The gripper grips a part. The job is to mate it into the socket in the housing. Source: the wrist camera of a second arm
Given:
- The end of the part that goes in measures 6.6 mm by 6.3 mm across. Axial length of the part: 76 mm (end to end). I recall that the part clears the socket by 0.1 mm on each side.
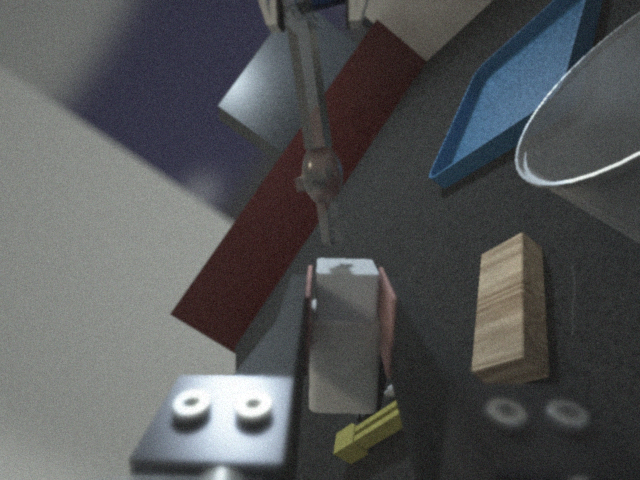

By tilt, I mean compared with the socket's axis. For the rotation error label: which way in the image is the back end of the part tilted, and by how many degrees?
Left, 9.6°
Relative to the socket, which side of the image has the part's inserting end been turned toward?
Right
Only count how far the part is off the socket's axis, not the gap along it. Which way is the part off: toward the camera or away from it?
Away from the camera, 3.7 mm.
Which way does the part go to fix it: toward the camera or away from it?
Toward the camera, 3.7 mm.
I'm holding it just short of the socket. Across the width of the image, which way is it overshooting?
To the left.
